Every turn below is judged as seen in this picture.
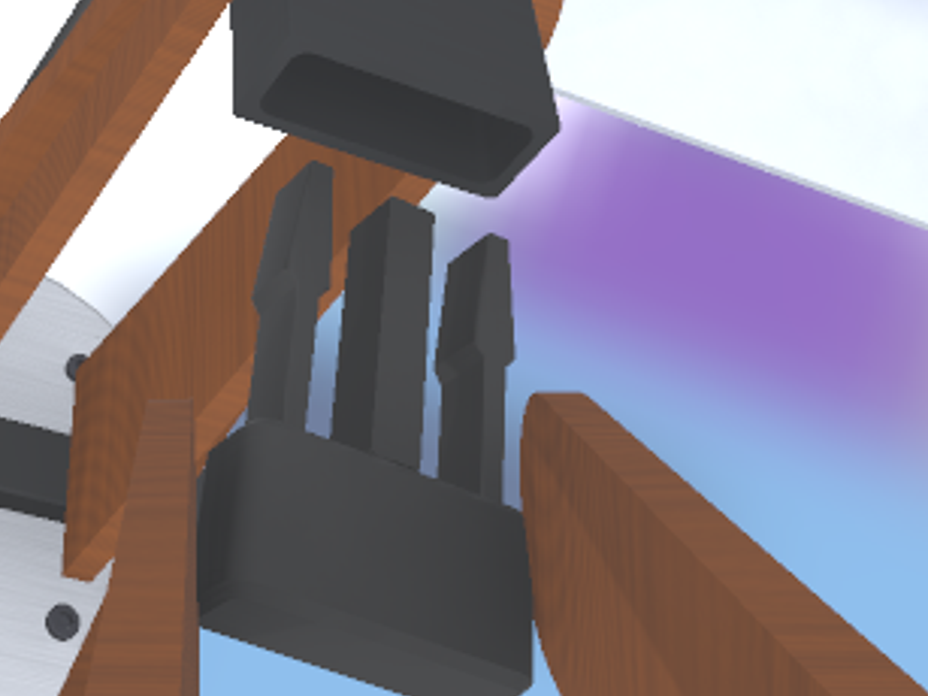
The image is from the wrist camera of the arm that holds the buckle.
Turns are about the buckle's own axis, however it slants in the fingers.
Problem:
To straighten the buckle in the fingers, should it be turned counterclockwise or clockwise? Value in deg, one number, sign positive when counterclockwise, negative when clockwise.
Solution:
27.2
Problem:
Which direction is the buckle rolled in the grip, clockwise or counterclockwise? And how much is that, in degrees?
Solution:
27.2 degrees clockwise
